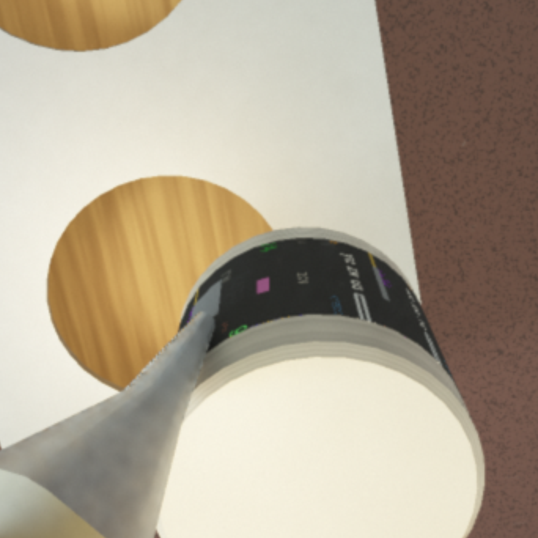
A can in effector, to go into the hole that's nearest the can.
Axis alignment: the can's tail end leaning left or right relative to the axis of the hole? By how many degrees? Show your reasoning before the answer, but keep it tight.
Leading end at (301, 339)
50 mm back along its center line: (314, 453)
If it were straight, that would be at (341, 440)
The difference has a component of 28.8 px left
At about 4.93 px/mm, that's 28.8 / 4.93 = 5.8 mm
Its tail end leans asin(5.8 / 50) = 7° that way, so its leading end points right
Final answer: Left, 7°
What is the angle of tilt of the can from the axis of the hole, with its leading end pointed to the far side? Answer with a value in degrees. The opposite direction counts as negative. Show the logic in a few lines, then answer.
If it were straight, the can would be seen about 26° from end-on
It's seen about 28° from end-on
Its tail end leans 28 - 26 = 2° to the far side, so its leading end points to the near side
Final answer: -2
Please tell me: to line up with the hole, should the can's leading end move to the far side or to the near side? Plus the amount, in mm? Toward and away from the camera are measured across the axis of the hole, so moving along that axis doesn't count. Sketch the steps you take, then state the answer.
Leading end at (301, 339), hole at (171, 293)
Gap along the axis ≈ 39.1 mm
Pushed straight in, it lands at (281, 287)
Its miss has a component of 16.8 px to the far side
Scale that way ≈ 3.09 px/mm
Offset = 16.8 / 3.09 = 5.4 mm
Final answer: Near side, 5.4 mm
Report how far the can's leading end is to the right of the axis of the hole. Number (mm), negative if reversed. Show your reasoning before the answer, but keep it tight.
Leading end at (301, 339), hole at (171, 293)
Gap along the axis ≈ 39.1 mm
Pushed straight in, it lands at (281, 287)
Its miss has a component of 109.3 px right
Scale that way ≈ 3.32 px/mm
Offset = 109.3 / 3.32 = 32.9 mm
Final answer: +32.9
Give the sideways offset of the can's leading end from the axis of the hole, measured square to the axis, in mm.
33.3 mm
